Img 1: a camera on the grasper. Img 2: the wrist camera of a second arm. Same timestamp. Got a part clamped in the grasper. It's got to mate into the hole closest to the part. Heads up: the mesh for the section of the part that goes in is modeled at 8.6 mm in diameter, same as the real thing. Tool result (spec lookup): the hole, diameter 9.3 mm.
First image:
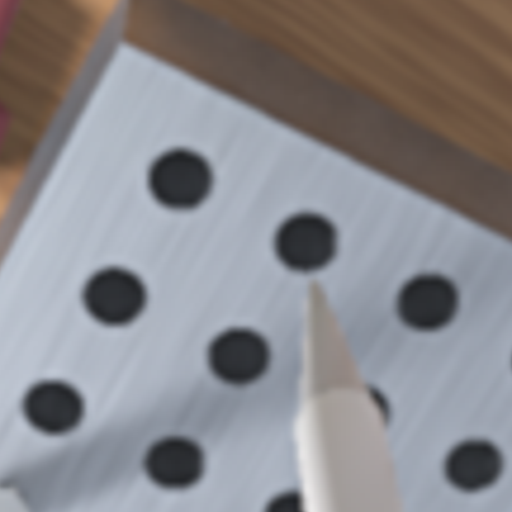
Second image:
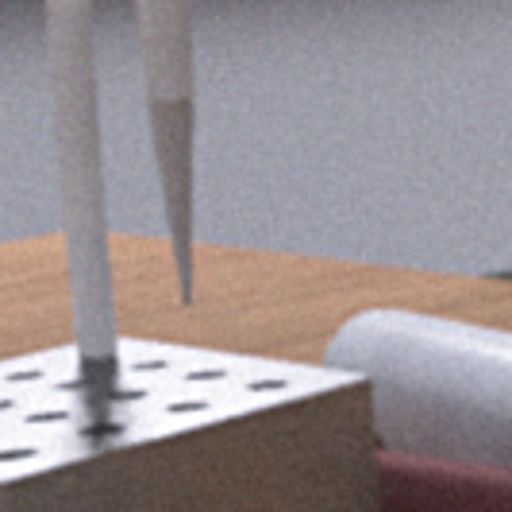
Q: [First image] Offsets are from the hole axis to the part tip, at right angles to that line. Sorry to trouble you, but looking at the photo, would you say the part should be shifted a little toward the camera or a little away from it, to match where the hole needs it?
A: away
